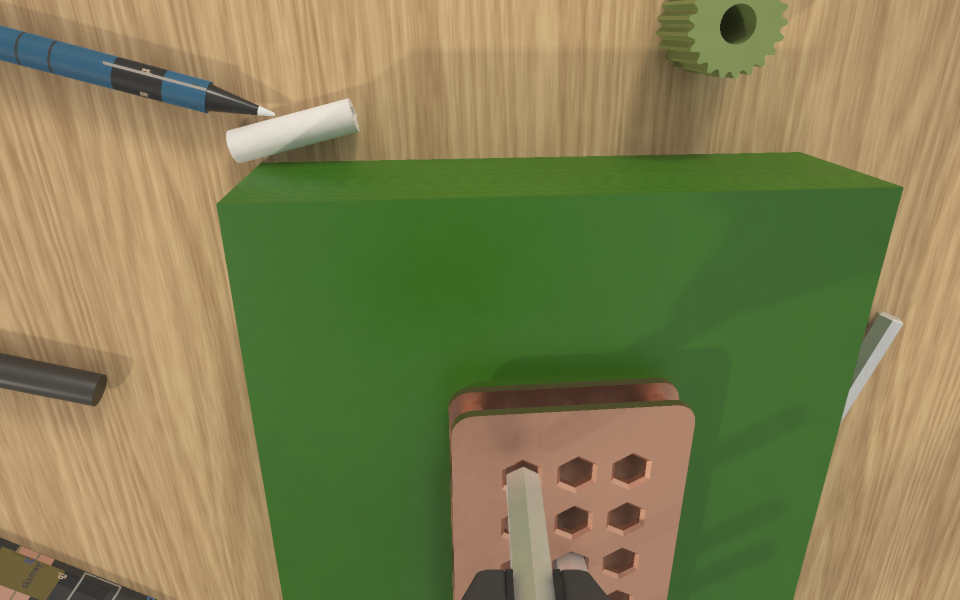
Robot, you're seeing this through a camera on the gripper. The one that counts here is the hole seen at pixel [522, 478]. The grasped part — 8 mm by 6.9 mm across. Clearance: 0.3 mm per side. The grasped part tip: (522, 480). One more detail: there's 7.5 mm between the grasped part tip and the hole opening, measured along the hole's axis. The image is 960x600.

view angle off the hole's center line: 40 degrees
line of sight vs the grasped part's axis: 41 degrees
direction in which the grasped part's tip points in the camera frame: [0.00, -0.41, 0.91]
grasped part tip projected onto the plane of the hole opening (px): (517, 458)
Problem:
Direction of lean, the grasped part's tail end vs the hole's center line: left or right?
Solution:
left
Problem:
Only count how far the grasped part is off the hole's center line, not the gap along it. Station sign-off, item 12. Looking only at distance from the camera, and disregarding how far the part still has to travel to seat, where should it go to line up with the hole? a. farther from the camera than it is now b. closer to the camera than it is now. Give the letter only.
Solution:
a
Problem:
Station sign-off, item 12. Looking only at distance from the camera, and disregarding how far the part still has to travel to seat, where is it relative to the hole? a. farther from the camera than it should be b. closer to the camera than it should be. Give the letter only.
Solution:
b
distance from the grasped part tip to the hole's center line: 5.9 mm
